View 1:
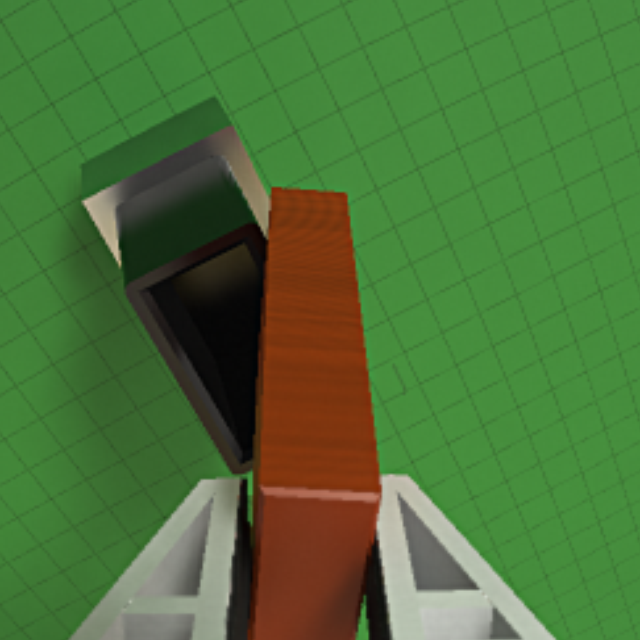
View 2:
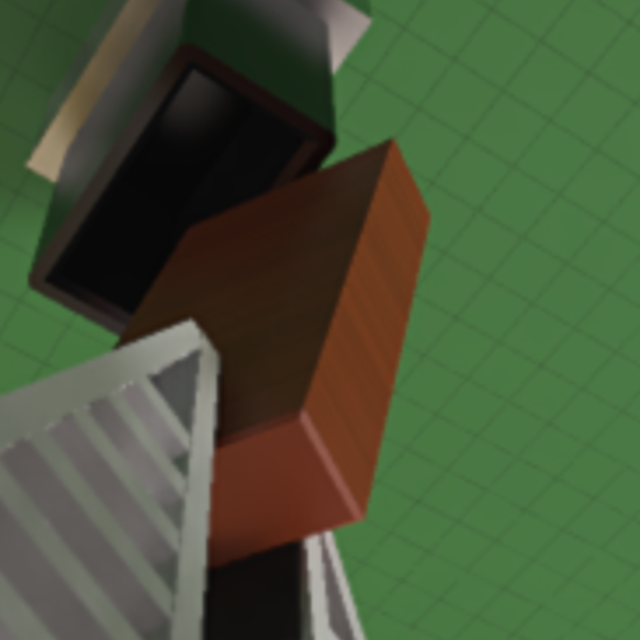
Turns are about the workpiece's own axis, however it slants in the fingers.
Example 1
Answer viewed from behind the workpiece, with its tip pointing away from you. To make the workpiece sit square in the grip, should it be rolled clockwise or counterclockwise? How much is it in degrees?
Counterclockwise, 6°
